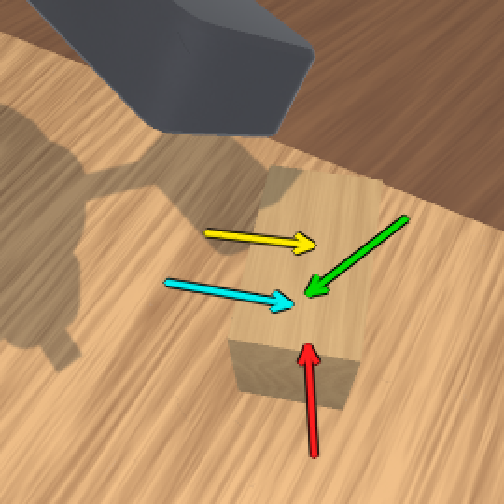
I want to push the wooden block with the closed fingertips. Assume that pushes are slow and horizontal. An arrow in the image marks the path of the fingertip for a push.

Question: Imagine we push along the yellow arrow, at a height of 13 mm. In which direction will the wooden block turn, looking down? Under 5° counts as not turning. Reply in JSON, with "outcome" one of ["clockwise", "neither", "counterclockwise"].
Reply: {"outcome": "clockwise"}
